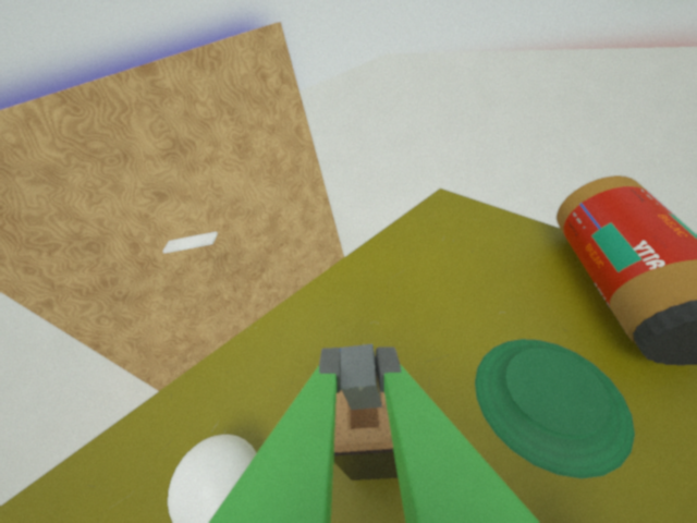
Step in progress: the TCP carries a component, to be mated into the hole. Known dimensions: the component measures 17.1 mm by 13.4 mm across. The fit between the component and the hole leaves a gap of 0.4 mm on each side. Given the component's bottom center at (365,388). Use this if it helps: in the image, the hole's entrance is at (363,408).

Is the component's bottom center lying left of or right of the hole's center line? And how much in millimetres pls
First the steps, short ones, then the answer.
Bottom at (365,388), hole at (363,408)
Gap along the axis ≈ 24.0 mm
Pushed straight in, it lands at (372,408)
Its miss has a component of 8.6 px right
Scale that way ≈ 2.0 px/mm
Offset = 8.6 / 2.0 = 4.3 mm
Answer: Right, 4.3 mm
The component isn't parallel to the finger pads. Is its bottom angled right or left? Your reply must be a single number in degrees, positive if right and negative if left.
10
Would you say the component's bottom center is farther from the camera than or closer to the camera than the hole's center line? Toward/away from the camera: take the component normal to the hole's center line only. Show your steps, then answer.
Bottom at (365,388), hole at (363,408)
Gap along the axis ≈ 24.0 mm
Pushed straight in, it lands at (372,408)
Its miss has a component of 3.7 px closer to the camera
Scale that way ≈ 2.07 px/mm
Offset = 3.7 / 2.07 = 1.8 mm
Answer: Closer
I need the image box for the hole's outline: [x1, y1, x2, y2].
[349, 389, 378, 428]
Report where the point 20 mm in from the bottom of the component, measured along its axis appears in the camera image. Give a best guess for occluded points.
(358,368)
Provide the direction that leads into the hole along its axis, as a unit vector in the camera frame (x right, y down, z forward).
[0.20, 0.69, 0.69]
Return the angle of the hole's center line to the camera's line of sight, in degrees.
21°
